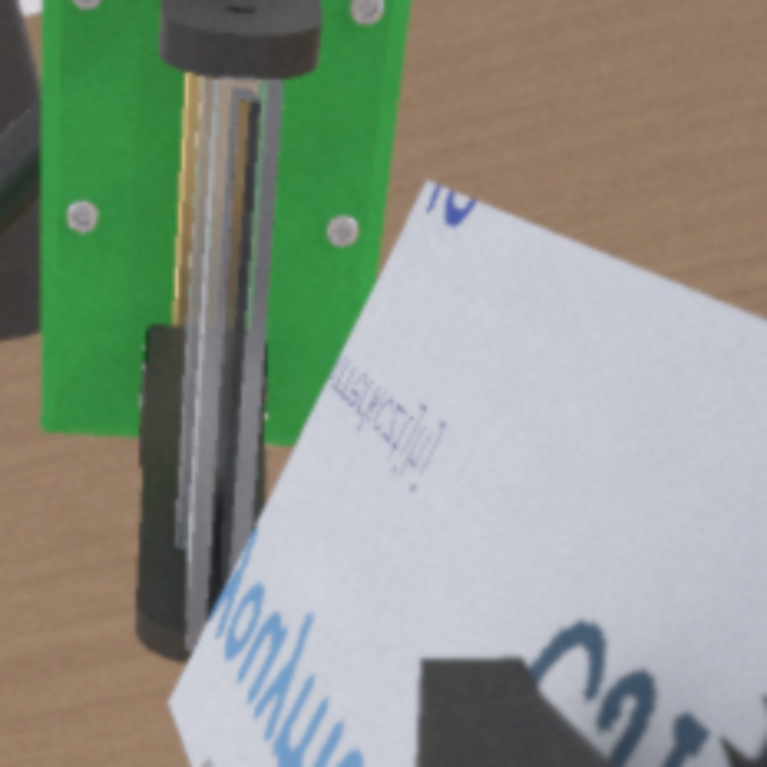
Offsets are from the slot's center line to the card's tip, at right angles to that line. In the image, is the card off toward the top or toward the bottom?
Bottom

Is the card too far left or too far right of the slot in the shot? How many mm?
Right, 5.6 mm

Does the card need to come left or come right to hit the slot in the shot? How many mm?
Left, 5.6 mm

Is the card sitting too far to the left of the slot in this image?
No

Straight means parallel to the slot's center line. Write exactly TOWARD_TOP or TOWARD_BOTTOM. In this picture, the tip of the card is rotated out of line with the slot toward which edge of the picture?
TOWARD_TOP

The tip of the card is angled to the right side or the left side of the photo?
It is angled to the left side.

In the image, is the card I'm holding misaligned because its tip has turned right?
No

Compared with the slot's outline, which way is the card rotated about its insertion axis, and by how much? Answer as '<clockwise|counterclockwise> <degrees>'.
clockwise 22
